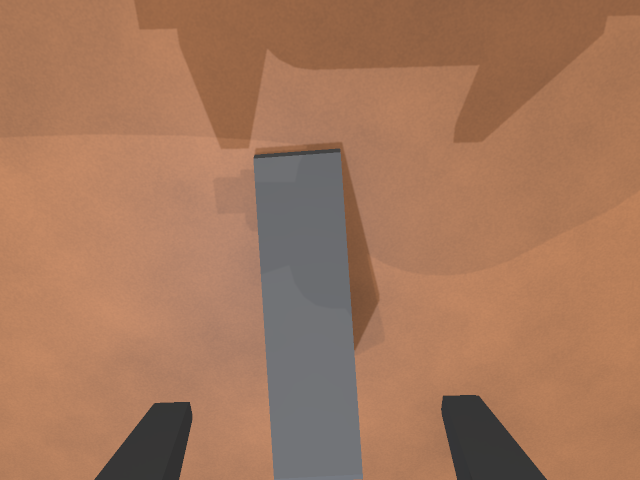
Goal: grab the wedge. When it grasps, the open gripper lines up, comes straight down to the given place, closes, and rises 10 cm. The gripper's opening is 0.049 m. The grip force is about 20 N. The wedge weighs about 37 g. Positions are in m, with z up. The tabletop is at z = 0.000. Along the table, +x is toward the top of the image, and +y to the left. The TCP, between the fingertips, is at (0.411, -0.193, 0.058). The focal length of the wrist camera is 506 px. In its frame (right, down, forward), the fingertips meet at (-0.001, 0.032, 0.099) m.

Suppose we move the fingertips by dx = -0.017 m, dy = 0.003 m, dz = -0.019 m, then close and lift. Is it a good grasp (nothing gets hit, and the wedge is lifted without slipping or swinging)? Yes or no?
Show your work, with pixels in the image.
Open fingertips: (205, 397) and (406, 392)
Their height above the table: 0.039 m
Way in: clear.
Between the pads: nothing. They close 0.006 m short of it.
Answer: No
